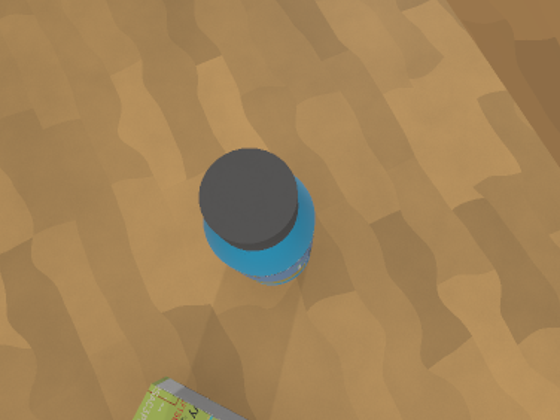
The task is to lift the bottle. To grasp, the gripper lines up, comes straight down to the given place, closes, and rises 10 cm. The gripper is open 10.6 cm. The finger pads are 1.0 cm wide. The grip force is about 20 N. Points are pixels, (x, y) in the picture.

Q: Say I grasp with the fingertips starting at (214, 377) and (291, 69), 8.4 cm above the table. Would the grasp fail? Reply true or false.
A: false
